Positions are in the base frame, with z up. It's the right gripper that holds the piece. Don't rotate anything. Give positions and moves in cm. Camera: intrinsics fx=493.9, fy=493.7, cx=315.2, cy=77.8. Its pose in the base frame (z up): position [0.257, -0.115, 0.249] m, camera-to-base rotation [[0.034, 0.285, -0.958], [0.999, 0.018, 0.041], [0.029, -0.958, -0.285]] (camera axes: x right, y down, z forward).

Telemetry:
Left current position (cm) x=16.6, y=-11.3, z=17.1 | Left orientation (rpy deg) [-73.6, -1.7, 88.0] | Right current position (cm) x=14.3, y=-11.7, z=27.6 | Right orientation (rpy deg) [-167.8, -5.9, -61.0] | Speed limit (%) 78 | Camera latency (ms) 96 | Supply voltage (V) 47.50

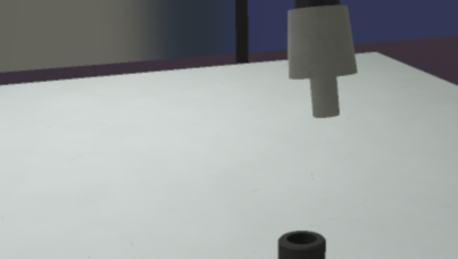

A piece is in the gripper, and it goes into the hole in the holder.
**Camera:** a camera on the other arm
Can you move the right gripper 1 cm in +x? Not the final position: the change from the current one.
x=1.0, y=0.0, z=0.0
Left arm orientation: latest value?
[-73.6, -1.7, 88.0]
